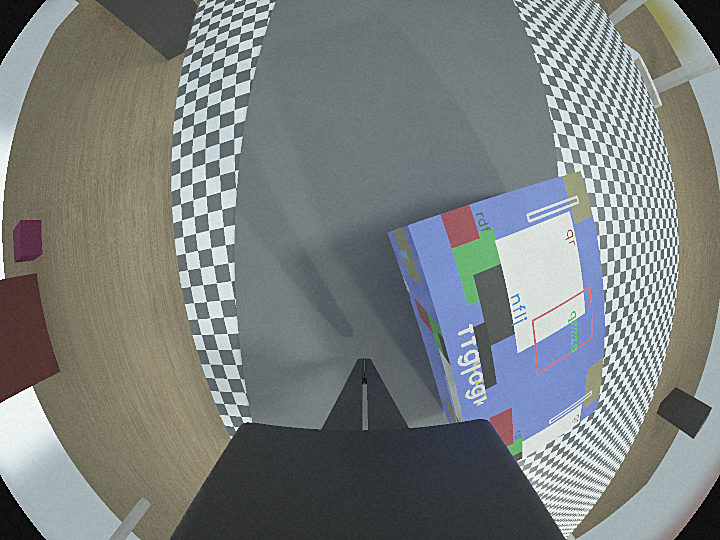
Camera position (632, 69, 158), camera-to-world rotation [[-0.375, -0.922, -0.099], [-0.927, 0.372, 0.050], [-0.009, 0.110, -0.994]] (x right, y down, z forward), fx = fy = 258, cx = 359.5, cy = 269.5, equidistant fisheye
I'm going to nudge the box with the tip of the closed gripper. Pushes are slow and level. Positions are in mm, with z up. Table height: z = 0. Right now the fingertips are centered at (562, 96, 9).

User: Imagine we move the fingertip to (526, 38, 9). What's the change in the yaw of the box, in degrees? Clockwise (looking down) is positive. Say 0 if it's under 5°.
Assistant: -23

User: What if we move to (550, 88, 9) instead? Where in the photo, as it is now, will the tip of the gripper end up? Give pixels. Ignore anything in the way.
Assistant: (382, 371)

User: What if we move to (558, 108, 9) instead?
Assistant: (349, 371)

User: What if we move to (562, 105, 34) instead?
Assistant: (349, 385)

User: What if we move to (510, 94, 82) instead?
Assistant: (406, 500)

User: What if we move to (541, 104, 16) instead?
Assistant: (364, 396)

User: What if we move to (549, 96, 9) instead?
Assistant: (371, 376)
